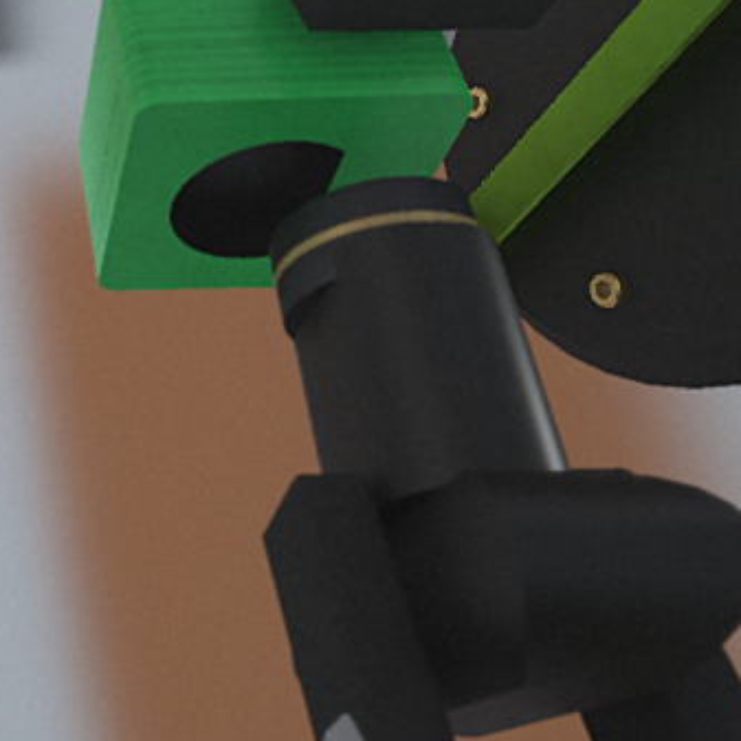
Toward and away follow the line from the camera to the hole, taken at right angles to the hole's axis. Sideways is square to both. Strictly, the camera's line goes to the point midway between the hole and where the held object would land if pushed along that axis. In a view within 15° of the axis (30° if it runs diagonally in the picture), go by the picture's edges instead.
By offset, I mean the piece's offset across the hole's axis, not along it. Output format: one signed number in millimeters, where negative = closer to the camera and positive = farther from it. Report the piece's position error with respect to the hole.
-2.9
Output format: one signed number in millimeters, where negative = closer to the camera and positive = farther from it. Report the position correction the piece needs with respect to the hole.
2.9
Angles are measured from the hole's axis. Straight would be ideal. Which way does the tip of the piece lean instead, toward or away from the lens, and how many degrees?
Toward the lens, 5°
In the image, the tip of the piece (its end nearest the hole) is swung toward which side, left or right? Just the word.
right
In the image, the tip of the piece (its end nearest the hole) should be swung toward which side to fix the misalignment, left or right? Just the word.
left
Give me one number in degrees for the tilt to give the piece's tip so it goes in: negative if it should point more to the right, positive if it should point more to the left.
+3°
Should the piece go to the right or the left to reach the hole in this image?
The left
